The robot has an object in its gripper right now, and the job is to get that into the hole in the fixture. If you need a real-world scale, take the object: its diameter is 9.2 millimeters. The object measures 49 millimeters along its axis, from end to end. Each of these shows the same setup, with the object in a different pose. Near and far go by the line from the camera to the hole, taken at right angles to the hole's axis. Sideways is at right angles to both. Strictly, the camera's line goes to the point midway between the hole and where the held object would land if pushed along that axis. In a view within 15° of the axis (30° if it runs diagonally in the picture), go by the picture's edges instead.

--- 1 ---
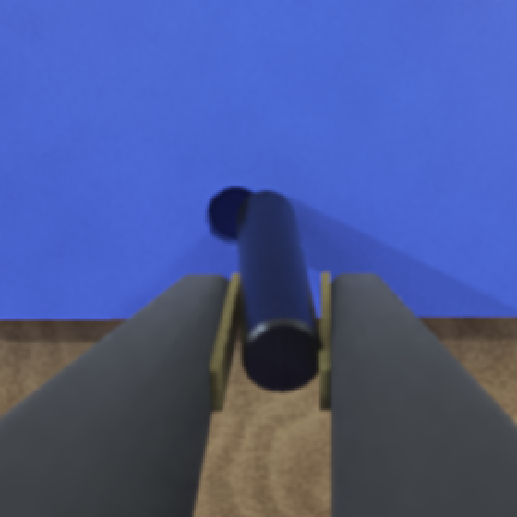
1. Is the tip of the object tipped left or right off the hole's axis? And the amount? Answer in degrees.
5 degrees left

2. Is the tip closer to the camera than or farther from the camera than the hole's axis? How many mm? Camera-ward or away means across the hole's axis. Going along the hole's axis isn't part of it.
1.4 mm closer

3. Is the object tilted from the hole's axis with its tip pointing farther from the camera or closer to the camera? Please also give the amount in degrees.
2 degrees farther
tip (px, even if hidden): (266, 217)
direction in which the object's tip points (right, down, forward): [-0.12, -0.38, 0.92]

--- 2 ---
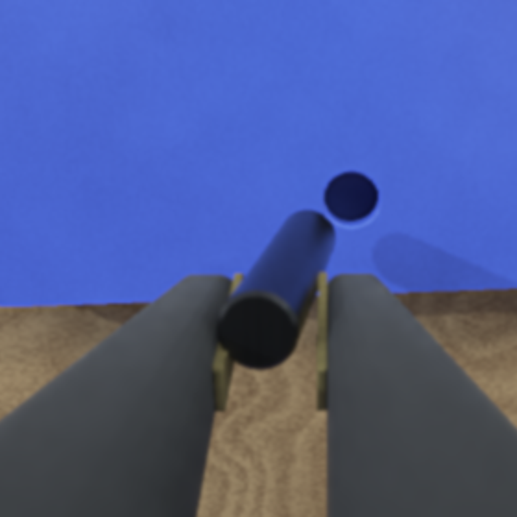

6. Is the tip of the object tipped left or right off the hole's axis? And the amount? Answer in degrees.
5 degrees right

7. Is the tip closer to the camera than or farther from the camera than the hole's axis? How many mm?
2.0 mm farther

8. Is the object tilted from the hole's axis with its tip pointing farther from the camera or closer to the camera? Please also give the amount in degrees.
8 degrees farther
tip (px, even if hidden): (308, 237)
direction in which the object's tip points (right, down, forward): [0.07, -0.25, 0.97]

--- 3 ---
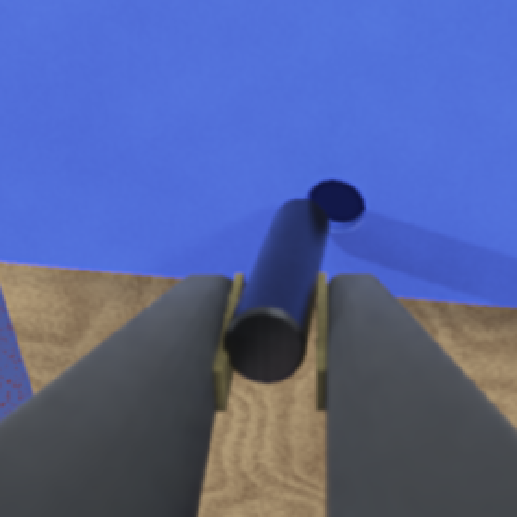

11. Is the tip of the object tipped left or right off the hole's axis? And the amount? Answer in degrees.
1 degree left

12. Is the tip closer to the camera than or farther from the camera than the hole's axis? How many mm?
1.8 mm farther

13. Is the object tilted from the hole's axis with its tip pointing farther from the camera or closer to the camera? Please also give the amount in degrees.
20 degrees farther
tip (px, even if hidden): (300, 225)
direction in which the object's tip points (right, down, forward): [0.03, -0.33, 0.95]

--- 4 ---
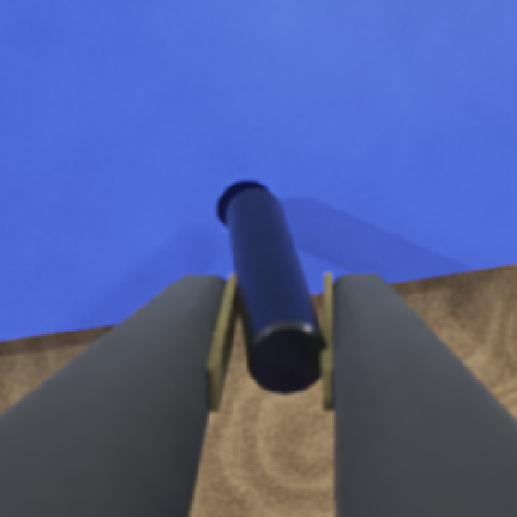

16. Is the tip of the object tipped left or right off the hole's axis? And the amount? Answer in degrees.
5 degrees right

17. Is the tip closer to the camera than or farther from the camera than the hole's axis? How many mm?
1.5 mm closer

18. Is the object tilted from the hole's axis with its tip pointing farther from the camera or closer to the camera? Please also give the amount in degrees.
7 degrees farther
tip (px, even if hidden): (255, 215)
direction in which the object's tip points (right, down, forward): [-0.17, -0.39, 0.91]
